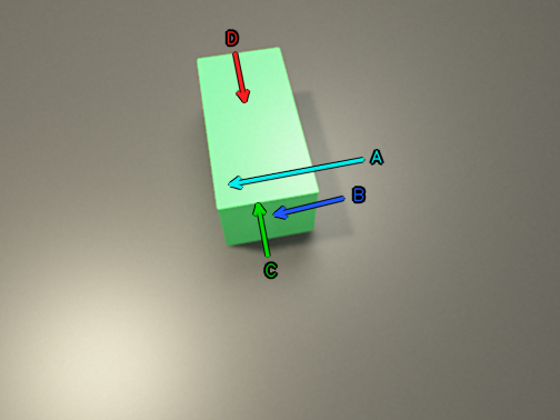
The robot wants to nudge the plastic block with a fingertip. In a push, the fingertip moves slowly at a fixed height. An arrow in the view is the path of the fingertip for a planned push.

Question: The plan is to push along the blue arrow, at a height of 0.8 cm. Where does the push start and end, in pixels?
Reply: From (342, 198) to (275, 214)

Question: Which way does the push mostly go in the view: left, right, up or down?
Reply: left

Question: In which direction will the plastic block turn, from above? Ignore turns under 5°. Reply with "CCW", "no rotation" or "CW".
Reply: CW
